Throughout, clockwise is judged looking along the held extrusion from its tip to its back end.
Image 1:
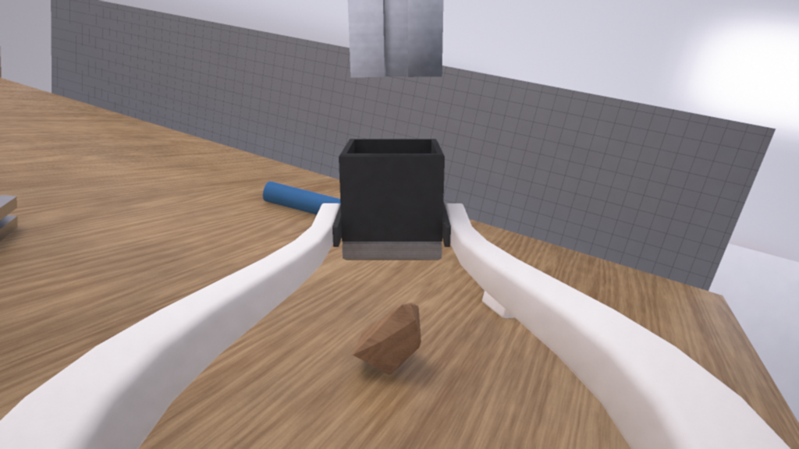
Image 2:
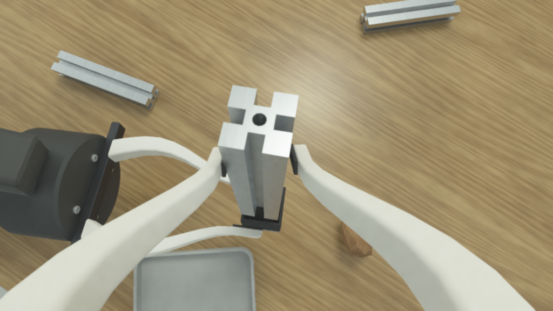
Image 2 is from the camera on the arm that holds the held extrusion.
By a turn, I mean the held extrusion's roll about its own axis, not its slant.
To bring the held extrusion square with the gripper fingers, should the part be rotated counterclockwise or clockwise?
Clockwise

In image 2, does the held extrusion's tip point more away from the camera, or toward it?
Away
